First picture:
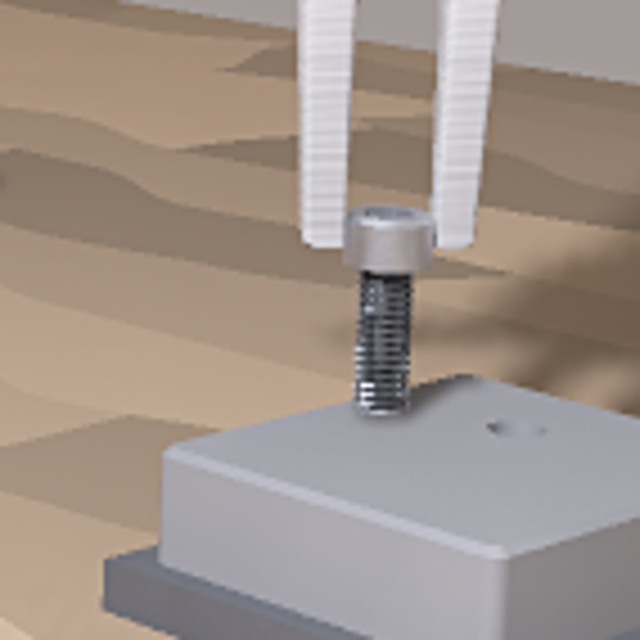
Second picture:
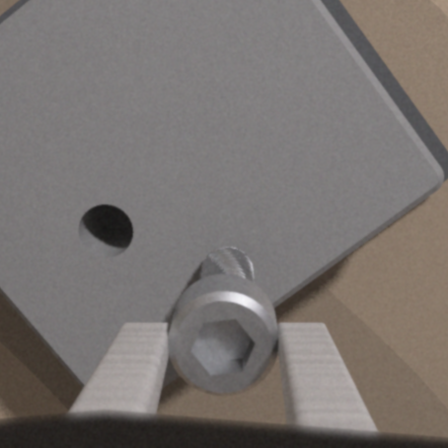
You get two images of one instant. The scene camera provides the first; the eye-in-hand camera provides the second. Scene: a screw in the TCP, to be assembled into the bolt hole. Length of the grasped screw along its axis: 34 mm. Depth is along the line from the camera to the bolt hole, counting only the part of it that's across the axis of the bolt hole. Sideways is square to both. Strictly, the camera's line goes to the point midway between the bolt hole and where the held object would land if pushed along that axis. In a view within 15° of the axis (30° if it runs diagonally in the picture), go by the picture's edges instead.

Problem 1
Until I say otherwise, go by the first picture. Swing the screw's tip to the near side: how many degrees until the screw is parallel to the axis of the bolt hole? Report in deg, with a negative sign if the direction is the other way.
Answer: 0
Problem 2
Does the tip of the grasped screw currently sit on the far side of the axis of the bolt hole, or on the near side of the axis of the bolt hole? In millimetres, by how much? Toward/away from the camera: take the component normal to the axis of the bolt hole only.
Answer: Far side, 1.5 mm
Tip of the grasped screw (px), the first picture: x=379, y=407
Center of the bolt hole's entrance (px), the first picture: x=517, y=429
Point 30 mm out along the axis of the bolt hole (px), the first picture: x=526, y=257
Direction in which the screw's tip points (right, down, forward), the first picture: [-0.04, 0.99, 0.14]
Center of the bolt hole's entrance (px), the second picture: x=106, y=231
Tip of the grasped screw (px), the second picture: x=227, y=271
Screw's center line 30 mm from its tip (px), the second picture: x=223, y=335
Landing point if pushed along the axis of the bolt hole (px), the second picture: x=227, y=268
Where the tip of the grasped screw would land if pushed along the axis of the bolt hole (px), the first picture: x=379, y=418
